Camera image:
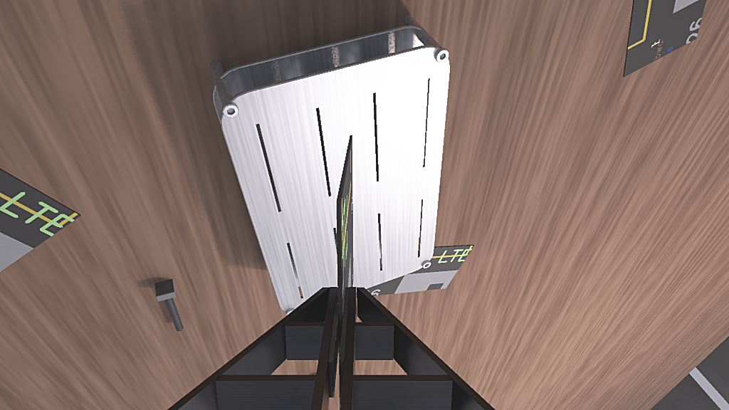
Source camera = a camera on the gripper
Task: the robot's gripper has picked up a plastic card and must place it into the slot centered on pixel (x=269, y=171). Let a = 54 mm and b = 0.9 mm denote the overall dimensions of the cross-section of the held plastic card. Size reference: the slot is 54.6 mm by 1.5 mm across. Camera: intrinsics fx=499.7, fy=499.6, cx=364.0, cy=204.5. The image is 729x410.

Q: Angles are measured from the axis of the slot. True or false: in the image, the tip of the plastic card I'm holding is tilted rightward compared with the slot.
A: True
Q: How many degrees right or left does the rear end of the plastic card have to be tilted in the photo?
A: 12° right.
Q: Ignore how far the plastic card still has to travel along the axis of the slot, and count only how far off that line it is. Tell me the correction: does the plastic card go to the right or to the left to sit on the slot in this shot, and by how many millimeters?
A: To the left, 23.7 millimeters
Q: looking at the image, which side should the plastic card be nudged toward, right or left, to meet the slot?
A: left
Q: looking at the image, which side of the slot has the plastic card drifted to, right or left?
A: right
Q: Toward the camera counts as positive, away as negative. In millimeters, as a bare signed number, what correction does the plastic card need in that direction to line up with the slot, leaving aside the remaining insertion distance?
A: -18.6
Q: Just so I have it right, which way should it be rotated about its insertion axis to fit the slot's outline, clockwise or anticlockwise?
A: Anticlockwise
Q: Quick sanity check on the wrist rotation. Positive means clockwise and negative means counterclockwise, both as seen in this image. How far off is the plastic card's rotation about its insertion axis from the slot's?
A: 9°
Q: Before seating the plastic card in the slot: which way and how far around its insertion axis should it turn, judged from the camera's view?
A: counterclockwise 9°
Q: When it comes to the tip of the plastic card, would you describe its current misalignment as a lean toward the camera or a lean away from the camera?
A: Away
